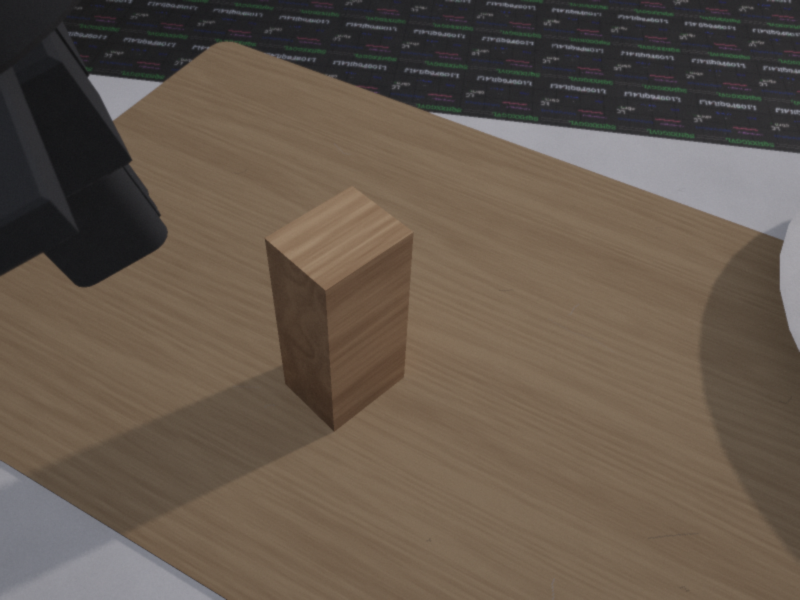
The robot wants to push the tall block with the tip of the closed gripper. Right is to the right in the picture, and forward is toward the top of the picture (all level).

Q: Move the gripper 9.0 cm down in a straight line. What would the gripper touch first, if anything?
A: Nothing
